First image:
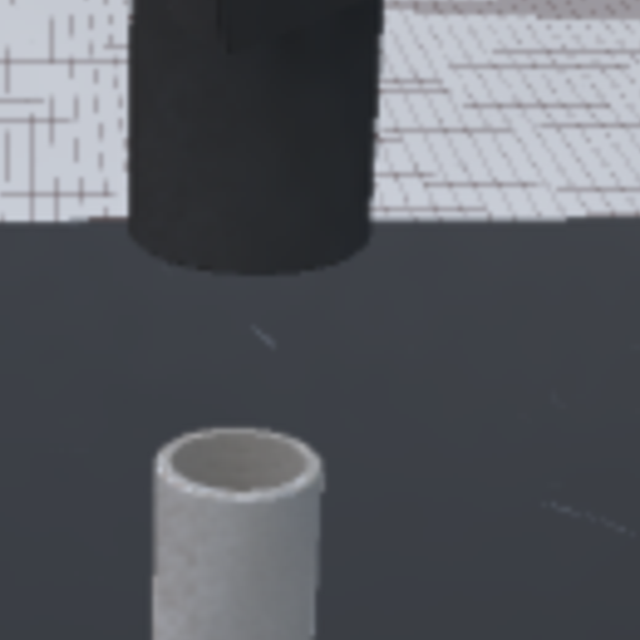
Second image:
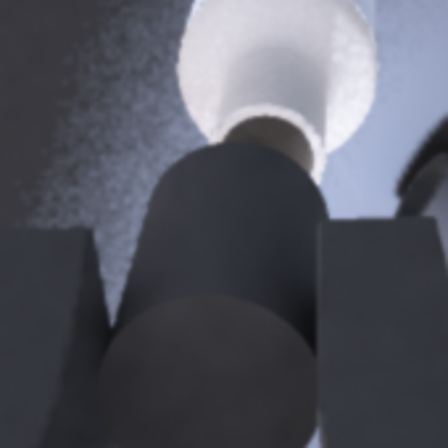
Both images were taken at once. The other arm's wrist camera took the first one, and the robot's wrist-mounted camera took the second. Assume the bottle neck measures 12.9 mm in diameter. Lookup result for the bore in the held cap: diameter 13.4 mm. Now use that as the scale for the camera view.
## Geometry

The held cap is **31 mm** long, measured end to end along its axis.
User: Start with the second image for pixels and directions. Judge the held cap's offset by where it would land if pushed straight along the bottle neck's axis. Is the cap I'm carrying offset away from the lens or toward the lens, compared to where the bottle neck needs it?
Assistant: It's offset toward the lens.

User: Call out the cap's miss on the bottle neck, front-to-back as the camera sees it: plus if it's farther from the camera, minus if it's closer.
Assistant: -0.6 mm

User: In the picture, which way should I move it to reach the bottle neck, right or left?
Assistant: right

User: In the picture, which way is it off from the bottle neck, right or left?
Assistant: left
